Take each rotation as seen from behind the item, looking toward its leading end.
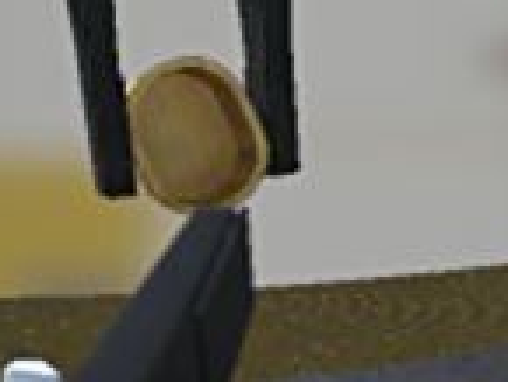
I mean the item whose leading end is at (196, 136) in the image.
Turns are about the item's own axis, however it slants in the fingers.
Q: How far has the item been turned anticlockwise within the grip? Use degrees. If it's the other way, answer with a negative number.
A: -19
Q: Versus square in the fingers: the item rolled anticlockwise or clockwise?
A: Clockwise
